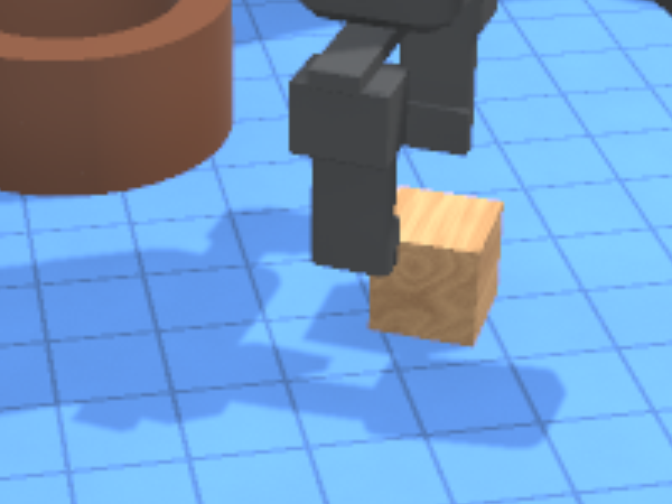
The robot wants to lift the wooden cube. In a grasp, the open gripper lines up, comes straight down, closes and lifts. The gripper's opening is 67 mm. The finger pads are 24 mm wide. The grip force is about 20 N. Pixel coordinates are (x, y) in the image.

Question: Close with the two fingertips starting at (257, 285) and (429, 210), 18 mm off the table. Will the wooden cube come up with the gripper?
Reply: No
